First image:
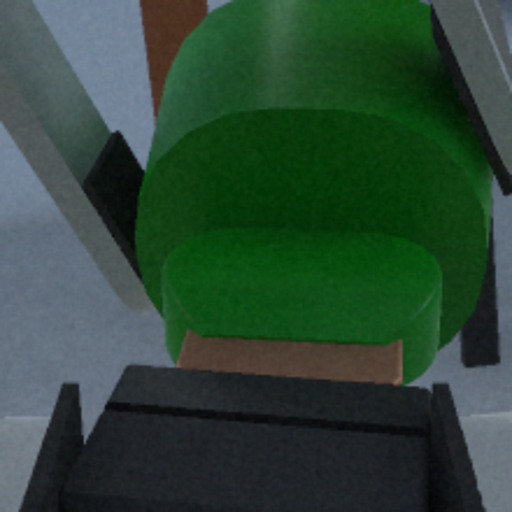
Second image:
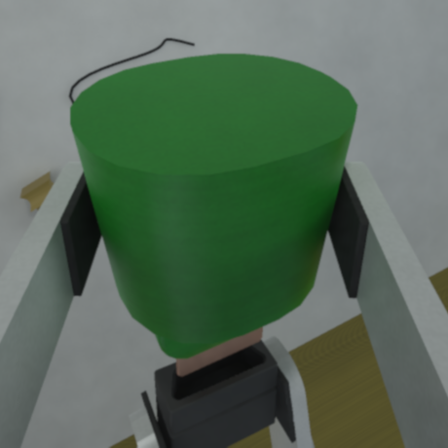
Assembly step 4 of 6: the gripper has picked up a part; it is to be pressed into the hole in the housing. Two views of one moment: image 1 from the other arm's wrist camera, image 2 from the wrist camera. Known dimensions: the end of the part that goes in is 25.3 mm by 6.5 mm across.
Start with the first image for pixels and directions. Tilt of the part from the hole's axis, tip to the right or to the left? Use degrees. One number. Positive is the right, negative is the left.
+3.7

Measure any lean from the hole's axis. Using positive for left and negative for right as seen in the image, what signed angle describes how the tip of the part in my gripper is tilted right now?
-3.7°

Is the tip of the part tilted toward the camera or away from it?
away

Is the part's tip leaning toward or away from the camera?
It's leaning away from the camera.
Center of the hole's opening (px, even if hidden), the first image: [275, 428]
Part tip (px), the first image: [286, 400]
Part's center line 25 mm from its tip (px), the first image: [304, 283]
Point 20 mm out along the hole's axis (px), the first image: [299, 337]
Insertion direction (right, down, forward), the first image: [-0.15, 0.40, -0.90]
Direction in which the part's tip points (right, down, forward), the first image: [-0.10, 0.48, -0.87]
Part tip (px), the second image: [217, 348]
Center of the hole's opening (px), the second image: [216, 367]
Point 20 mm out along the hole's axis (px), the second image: [215, 309]
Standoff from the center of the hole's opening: 0.0061 m
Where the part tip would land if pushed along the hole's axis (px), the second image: [217, 365]
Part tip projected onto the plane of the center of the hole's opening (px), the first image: [278, 430]

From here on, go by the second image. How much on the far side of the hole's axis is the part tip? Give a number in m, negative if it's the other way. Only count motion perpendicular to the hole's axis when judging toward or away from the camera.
+0.0004
